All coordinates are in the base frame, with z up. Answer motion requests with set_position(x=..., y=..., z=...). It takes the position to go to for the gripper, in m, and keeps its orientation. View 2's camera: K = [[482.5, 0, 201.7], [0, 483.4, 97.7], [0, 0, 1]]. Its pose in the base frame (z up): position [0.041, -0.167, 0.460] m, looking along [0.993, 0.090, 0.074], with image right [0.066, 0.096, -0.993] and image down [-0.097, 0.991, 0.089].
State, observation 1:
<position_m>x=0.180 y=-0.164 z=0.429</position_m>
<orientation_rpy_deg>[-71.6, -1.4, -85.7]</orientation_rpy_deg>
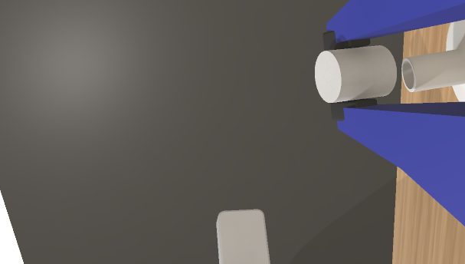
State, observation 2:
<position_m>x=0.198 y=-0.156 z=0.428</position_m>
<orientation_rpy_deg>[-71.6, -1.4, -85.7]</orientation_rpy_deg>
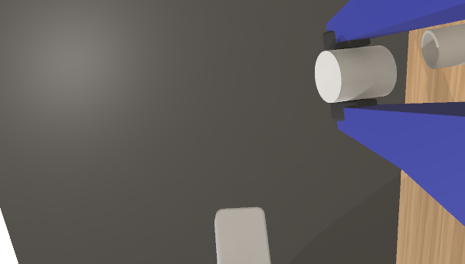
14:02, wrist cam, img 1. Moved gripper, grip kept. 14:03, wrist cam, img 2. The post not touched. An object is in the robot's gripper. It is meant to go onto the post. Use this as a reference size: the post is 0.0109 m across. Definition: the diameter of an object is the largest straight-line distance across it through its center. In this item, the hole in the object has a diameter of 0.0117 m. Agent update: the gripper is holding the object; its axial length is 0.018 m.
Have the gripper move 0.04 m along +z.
set_position(x=0.198, y=-0.156, z=0.468)
